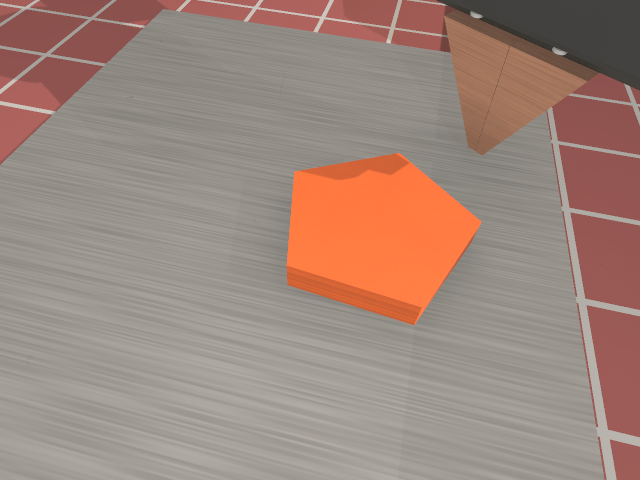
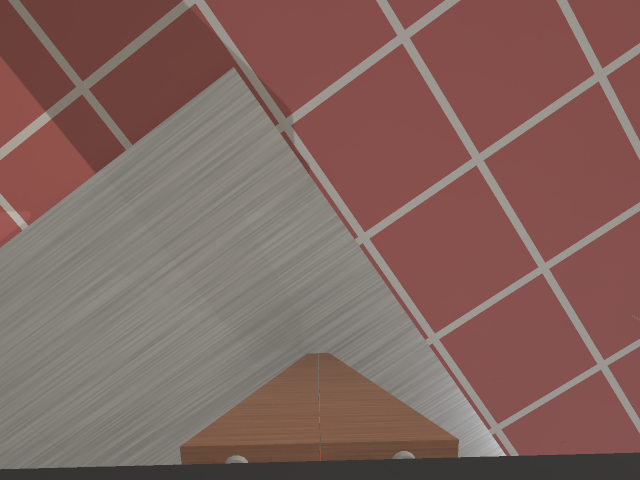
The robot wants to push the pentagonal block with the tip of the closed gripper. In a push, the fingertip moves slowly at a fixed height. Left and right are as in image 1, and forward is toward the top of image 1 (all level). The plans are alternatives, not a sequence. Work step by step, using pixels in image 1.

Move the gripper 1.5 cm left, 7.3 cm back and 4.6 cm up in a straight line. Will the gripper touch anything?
Path of the gripper's tip: (482, 146) to (543, 184)
Height above the table: 0.9 cm to 5.5 cm
Nothing is in the way.
Answer: No.

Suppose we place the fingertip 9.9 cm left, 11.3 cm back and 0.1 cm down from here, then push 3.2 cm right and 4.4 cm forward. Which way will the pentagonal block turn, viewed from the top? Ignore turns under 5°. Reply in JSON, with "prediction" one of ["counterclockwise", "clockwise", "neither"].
Center of mass: (374, 228)
Path: (252, 375) to (348, 261)
Looking along the push, its line passes 0.1 cm right of the center of mass.
That leaves almost no lever to turn it.
Answer: {"prediction": "neither"}
